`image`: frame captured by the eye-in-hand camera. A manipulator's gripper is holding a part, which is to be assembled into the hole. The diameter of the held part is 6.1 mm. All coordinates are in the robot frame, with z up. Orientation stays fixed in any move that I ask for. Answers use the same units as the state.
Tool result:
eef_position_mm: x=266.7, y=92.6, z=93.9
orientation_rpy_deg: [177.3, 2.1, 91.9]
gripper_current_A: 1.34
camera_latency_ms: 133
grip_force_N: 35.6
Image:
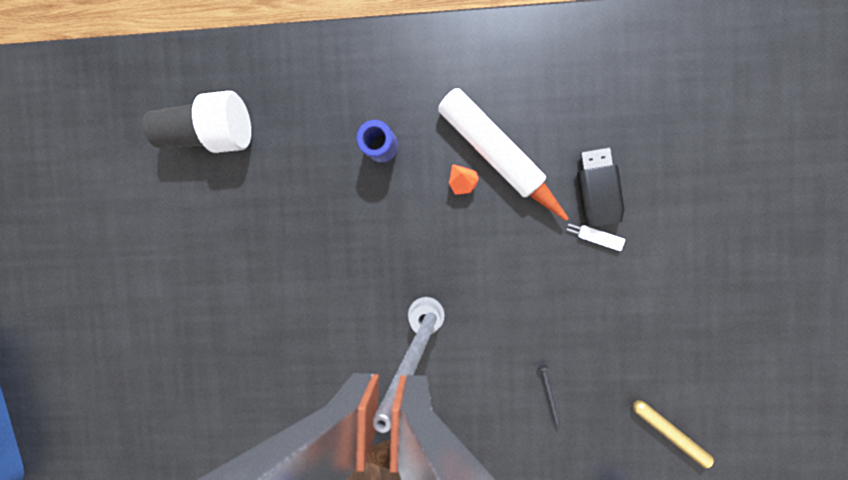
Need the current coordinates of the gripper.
x=266.7, y=92.6, z=93.9
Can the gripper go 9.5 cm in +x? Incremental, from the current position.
x=95.0, y=0.0, z=0.0
